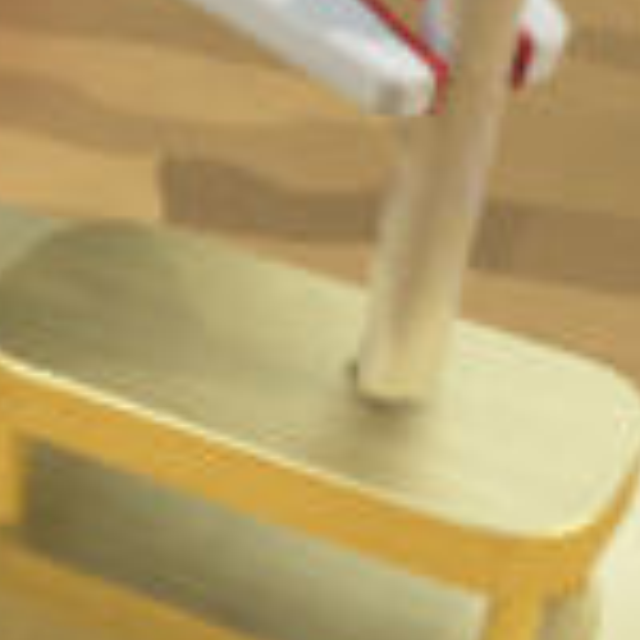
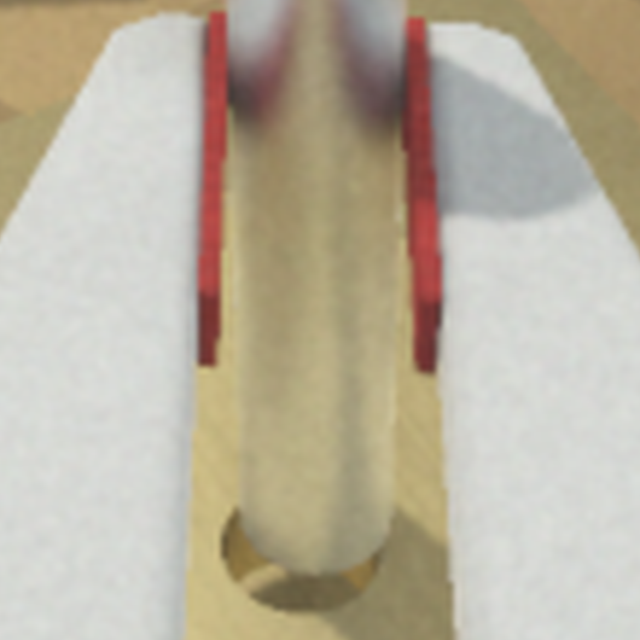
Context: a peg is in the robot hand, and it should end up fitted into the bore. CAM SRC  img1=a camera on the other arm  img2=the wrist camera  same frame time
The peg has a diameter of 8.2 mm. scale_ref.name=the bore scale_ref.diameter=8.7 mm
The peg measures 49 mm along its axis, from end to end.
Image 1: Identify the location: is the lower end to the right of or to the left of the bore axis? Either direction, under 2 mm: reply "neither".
neither
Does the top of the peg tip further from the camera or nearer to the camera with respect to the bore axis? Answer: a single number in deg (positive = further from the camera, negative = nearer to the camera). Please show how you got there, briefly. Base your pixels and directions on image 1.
Lower end at [394, 382]
30 mm back along its center line: [456, 91]
If it were straight, that would be at [442, 93]
The difference has a component of 3.1 px further from the camera
At about 5.75 px/mm, that's 3.1 / 5.75 = 0.5 mm
Its top leans asin(0.5 / 30) = 1° that way, so its lower end points nearer to the camera
=> 1
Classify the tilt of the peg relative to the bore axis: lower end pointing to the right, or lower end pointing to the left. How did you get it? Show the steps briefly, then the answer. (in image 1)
Lower end at [394, 382]
30 mm back along its center line: [456, 91]
If it were straight, that would be at [442, 93]
The difference has a component of 13.6 px to the right
At about 11.75 px/mm, that's 13.6 / 11.75 = 1.2 mm
Its top leans asin(1.2 / 30) = 2° that way, so its lower end points to the left
=> Left
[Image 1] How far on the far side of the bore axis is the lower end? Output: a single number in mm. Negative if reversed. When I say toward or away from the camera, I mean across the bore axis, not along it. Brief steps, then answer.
Image 1: lower end at [394, 382], bore at [392, 374]
Image 2: lower end at [315, 519], bore at [301, 545]
Let g be the gap along the axis, d the offset away from image 1's camera, and s the offset to the right in image 1
s ≈ 0.4 mm
In image 1 it looks -0.7 mm out along the axis: 0.82 g + 0.57 d = -0.7
In image 2 it looks 1.4 mm out along the axis: 0.59 g - 0.64 d + 0.49 s = 1.4
Solving: g = 0.3 mm, d = -1.6 mm
=> -1.6
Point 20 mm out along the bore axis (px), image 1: [422, 190]
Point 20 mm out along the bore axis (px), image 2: [316, 302]
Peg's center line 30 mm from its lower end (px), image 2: [315, 129]
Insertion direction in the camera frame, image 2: [-0.02, 0.76, 0.65]
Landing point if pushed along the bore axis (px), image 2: [315, 523]
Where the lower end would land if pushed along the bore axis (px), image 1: [394, 385]
